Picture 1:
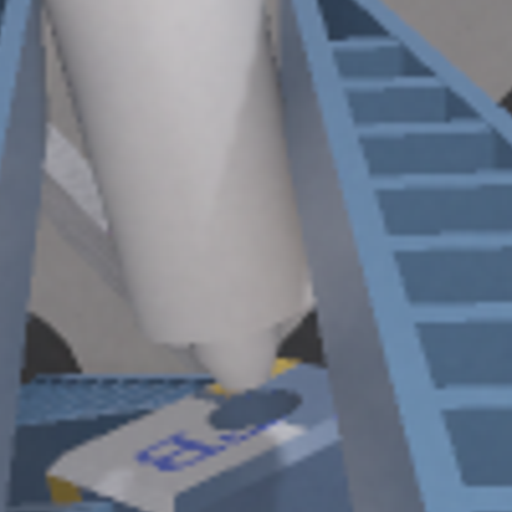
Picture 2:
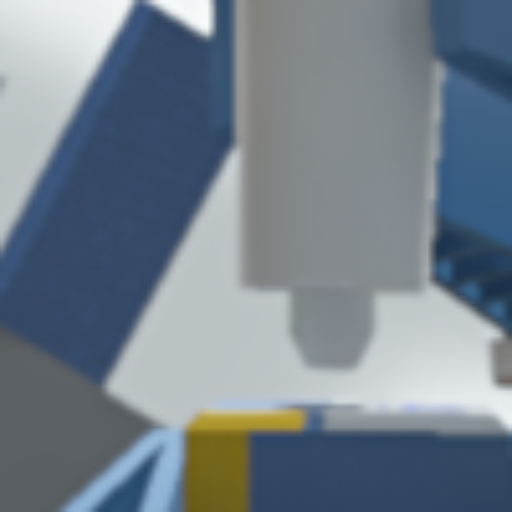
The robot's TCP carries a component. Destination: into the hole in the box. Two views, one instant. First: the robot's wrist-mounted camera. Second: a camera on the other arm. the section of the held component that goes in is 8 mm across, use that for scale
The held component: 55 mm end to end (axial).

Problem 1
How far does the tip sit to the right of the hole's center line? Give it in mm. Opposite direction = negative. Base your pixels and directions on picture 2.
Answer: +0.8
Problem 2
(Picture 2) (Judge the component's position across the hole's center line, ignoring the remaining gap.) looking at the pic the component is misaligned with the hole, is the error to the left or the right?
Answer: to the right
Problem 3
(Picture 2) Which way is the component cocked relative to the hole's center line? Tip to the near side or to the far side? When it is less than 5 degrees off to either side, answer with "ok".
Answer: ok
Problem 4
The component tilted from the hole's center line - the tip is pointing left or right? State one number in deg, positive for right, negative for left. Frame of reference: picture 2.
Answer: -1.0
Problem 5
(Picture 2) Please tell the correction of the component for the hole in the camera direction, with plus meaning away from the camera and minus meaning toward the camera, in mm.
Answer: -1.2 mm
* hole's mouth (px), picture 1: (254, 409)
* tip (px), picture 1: (246, 381)
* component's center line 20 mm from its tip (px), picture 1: (196, 173)
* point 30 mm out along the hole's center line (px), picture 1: (177, 98)
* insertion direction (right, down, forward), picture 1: [0.24, 0.97, 0.07]
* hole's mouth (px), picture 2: (321, 406)
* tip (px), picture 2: (331, 370)
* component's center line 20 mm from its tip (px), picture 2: (336, 148)
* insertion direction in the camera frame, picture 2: [-0.01, 1.00, 0.05]
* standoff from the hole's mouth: 3.3 mm
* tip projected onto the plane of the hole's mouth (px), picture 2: (330, 406)
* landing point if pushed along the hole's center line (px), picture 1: (254, 415)
